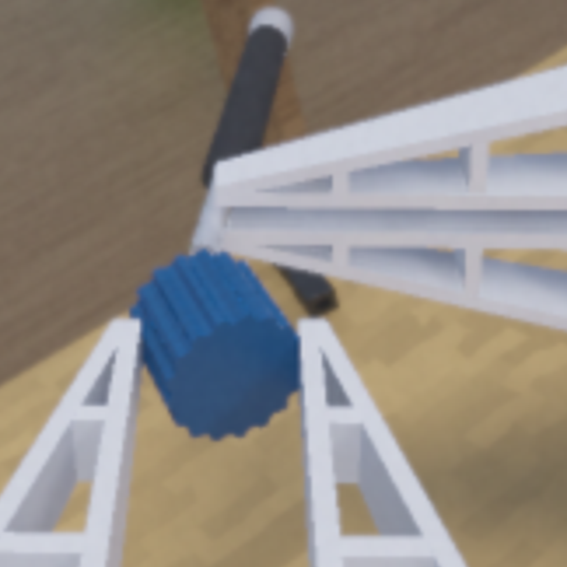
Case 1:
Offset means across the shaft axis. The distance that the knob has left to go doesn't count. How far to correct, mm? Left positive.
1 mm

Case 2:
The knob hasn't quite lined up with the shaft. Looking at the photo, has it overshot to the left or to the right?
It has overshot to the right.

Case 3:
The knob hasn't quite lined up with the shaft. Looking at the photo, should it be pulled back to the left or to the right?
It should be pulled back to the left.

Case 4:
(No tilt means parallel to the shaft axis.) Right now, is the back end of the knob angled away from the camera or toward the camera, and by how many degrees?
Toward the camera, 8 degrees

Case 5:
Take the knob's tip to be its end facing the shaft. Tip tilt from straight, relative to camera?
8° away from the camera.

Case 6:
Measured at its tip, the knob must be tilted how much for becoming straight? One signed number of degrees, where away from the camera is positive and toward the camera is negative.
-8°

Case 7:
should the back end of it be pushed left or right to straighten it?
left

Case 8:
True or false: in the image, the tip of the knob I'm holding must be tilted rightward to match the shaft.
True
